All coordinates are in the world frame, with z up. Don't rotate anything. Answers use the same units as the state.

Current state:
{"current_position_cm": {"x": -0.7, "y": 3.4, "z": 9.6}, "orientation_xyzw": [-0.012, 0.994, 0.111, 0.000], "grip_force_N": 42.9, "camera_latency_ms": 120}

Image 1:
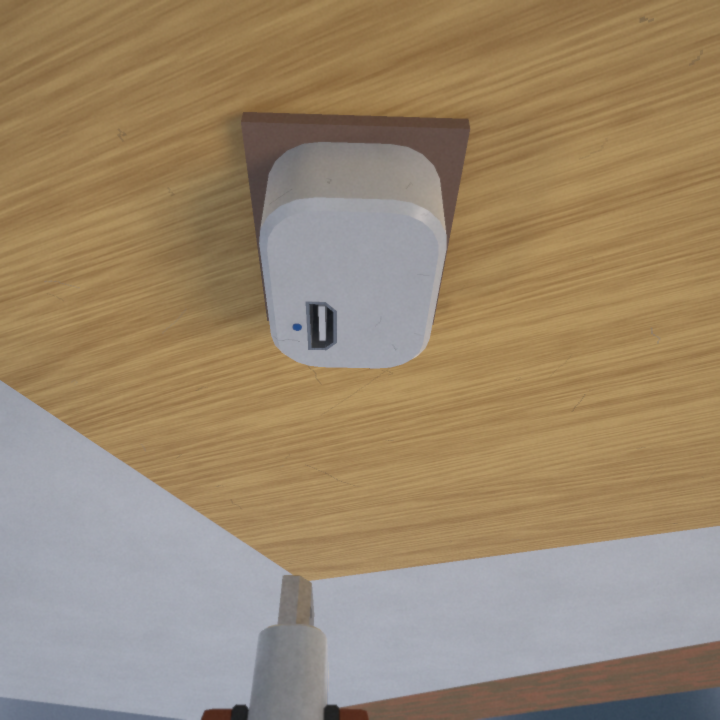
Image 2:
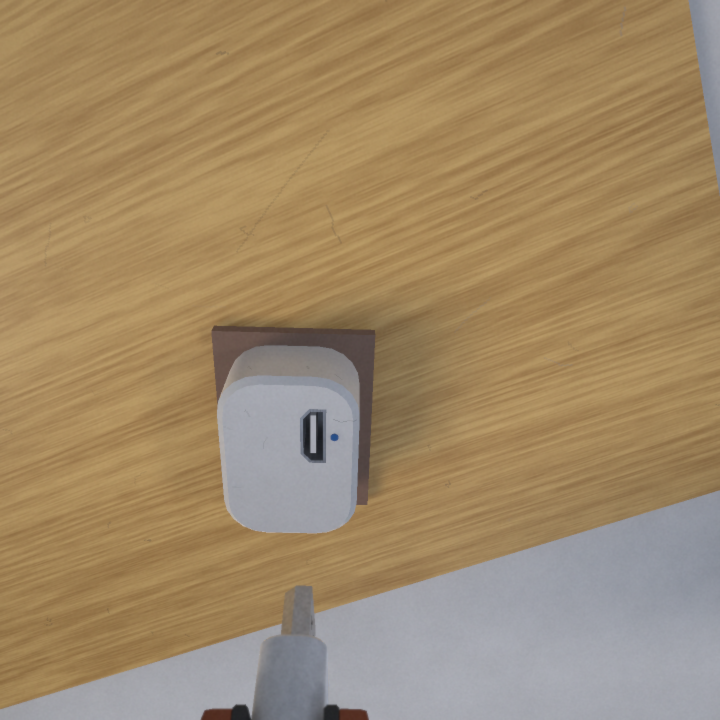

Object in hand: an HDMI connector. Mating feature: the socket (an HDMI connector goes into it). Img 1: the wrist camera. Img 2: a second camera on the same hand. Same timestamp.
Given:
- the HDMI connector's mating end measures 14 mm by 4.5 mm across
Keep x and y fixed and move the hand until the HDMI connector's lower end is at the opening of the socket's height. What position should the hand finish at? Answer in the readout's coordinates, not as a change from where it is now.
{"x": -0.7, "y": 3.4, "z": 4.1}
